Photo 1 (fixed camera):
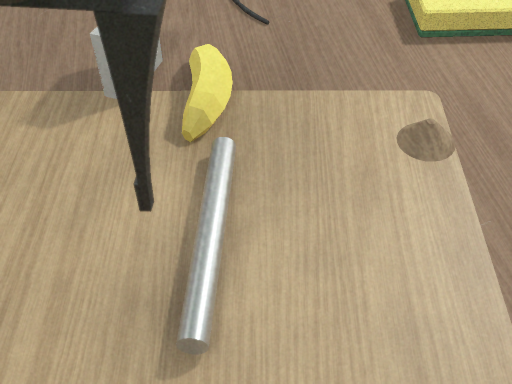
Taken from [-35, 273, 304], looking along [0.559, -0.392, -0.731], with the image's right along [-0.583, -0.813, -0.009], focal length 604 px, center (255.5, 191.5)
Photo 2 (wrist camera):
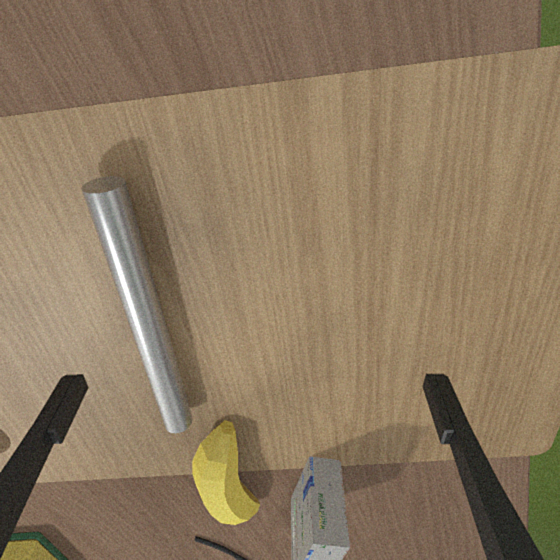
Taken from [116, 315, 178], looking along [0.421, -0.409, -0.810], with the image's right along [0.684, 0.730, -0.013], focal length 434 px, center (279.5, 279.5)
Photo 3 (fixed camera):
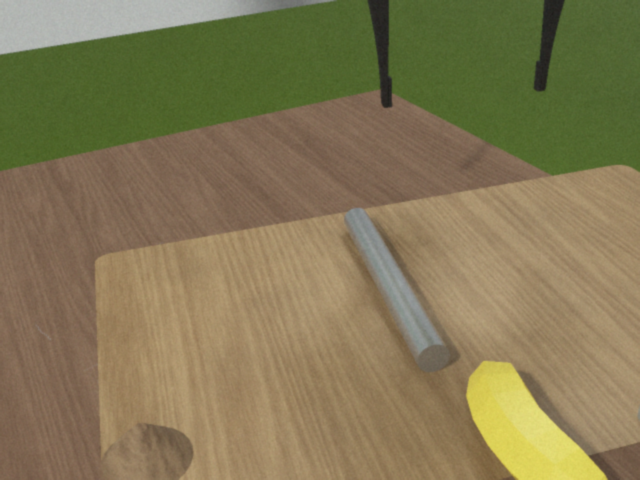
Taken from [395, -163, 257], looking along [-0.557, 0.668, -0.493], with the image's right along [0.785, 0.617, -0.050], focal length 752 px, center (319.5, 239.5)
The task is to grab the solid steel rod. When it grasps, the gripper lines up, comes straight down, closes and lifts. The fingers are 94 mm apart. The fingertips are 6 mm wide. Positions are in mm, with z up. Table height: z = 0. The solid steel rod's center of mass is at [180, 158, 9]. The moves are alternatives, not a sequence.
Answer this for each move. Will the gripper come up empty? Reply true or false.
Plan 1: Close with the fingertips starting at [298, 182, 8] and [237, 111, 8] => true
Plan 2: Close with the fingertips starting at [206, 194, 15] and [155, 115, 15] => true
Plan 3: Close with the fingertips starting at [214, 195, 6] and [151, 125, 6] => false
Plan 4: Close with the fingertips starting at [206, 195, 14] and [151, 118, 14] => true
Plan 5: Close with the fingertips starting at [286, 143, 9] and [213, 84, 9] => true
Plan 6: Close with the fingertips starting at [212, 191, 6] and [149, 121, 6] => false
